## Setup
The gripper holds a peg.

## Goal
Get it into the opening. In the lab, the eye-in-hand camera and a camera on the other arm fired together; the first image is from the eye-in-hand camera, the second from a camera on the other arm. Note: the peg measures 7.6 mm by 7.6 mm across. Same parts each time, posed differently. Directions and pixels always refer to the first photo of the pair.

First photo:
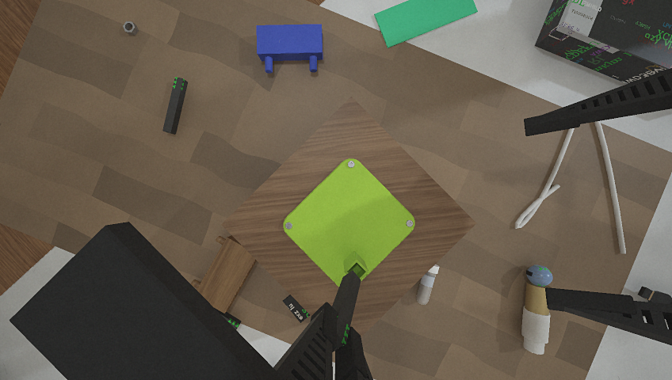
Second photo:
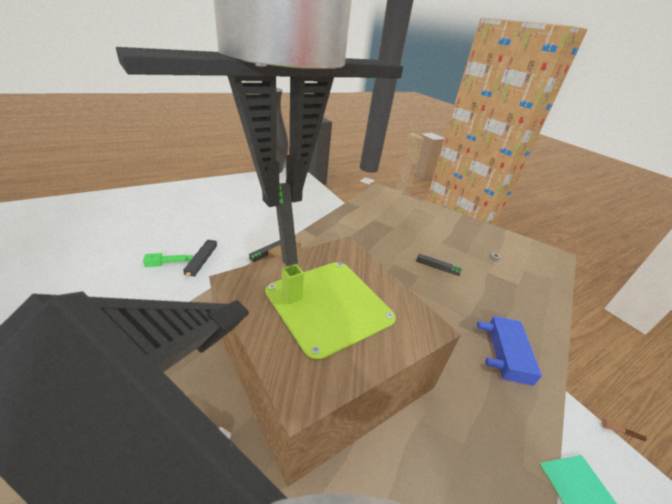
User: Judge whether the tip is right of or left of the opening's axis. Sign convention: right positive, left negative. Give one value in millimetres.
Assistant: -3.3
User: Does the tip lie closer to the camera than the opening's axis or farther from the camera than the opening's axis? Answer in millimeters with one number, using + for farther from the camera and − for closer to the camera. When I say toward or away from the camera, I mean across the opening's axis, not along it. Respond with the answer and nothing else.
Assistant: 2.0
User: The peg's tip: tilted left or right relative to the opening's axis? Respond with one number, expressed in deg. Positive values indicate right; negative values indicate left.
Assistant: 14.5
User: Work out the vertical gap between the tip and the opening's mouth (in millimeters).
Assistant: 3.3 mm

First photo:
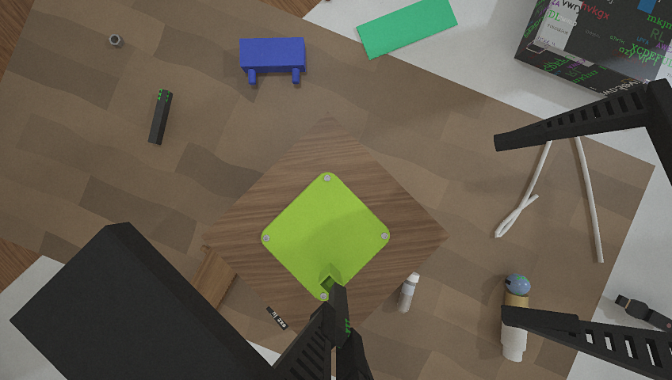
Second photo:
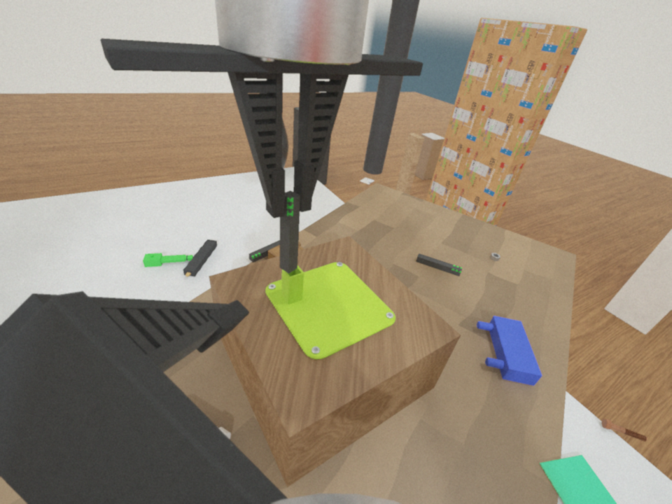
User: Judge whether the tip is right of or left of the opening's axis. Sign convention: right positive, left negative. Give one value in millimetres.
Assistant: 4.9
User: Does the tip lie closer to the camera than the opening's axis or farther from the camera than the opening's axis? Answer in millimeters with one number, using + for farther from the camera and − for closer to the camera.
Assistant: 1.2
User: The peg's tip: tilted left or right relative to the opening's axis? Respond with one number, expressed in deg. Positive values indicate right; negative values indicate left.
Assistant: 0.0
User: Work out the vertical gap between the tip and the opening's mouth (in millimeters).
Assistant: 5.4 mm

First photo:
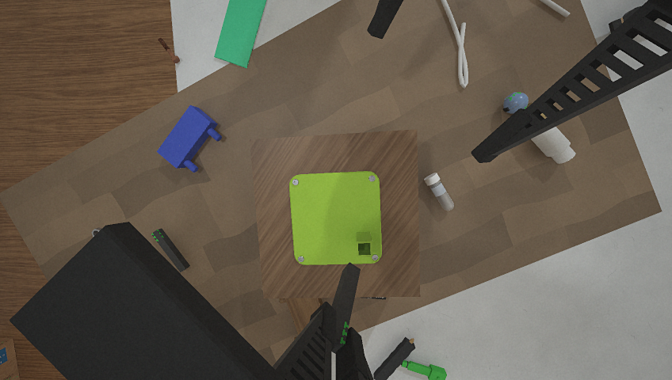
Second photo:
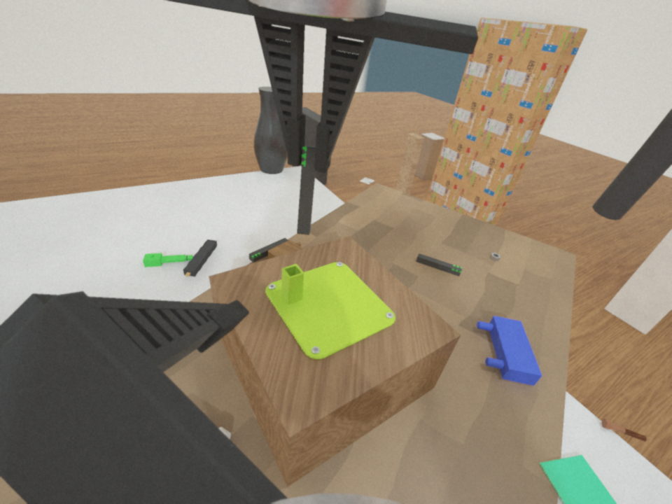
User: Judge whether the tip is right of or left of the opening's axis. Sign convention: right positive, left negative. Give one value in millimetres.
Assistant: -8.1
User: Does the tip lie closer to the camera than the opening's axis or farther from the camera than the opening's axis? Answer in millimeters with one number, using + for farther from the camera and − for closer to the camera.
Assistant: 3.4
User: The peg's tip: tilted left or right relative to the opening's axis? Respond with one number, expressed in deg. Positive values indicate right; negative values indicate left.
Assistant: 8.5
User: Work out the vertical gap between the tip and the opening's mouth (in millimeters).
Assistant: 24.6 mm

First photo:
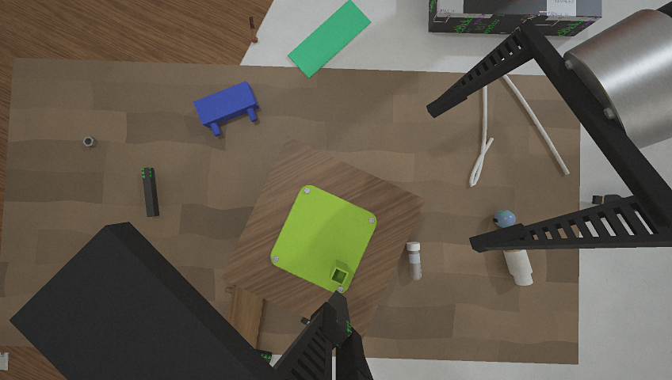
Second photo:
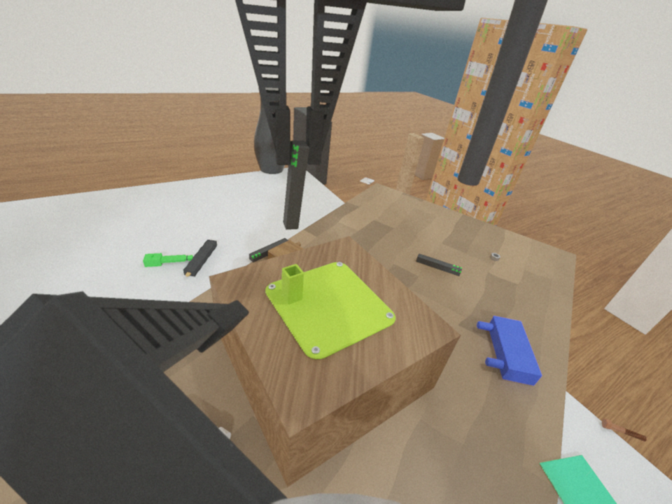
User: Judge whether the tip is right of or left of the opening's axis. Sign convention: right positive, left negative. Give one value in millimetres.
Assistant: -1.7
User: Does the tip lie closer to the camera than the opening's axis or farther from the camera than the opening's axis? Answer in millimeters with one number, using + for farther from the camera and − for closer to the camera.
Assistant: 3.9
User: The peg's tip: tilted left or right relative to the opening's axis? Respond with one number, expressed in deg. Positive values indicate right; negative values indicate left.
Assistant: -0.5
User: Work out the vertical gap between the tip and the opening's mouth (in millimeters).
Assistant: 30.8 mm
